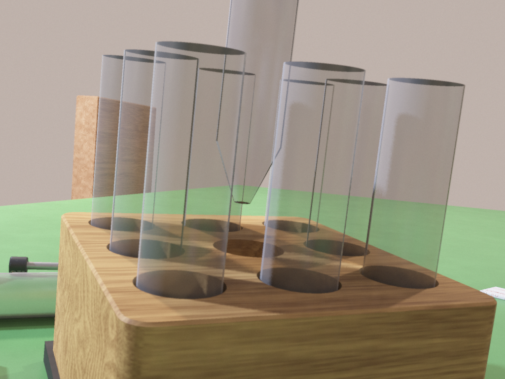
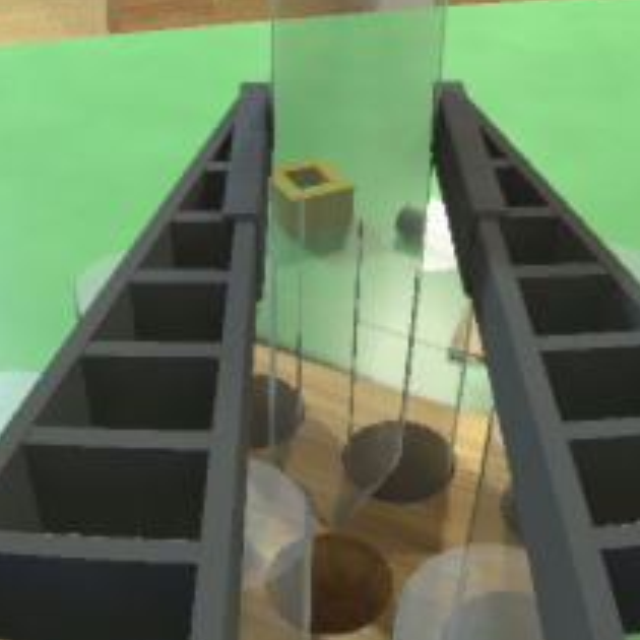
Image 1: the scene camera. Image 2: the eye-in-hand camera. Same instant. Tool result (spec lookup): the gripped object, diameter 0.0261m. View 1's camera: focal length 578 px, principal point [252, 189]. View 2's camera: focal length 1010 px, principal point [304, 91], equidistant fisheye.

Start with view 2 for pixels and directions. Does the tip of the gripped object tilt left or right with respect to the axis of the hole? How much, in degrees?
left, 0.7 degrees
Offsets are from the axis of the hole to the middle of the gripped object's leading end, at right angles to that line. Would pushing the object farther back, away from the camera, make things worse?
Yes
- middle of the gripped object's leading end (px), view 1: [242, 202]
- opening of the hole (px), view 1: [248, 247]
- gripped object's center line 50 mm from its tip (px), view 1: [256, 76]
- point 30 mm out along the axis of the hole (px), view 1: [256, 173]
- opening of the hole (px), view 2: [329, 582]
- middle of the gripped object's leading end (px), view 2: [331, 516]
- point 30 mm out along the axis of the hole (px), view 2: [333, 499]
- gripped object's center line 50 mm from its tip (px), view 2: [341, 344]
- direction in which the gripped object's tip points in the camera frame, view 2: [-0.02, 0.89, 0.46]
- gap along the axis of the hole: 17.2 mm
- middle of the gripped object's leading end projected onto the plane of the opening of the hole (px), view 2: [329, 562]
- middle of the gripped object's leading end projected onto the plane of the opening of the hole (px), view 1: [237, 244]
